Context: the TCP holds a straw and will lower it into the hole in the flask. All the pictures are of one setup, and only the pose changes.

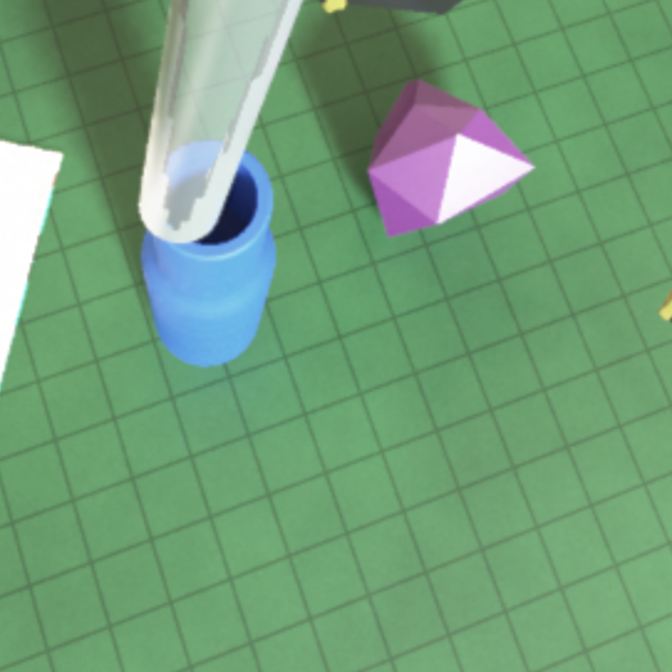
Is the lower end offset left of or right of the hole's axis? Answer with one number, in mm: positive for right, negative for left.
-3.5
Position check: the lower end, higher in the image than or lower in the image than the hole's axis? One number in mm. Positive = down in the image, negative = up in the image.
+6.3
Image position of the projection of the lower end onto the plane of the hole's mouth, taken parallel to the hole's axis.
[182, 243]

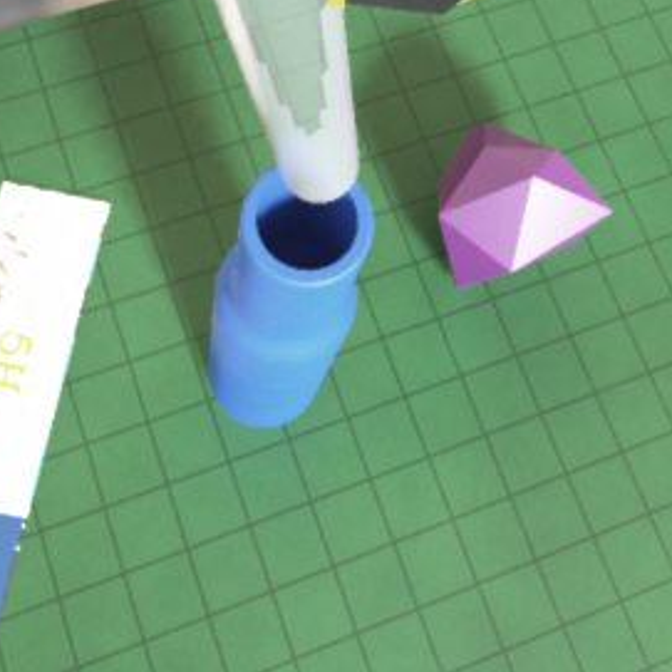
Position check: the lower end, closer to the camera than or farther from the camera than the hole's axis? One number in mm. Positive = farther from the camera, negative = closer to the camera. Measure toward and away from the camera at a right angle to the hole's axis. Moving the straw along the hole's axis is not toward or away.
+3.5
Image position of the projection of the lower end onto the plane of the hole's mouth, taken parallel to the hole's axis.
[310, 194]
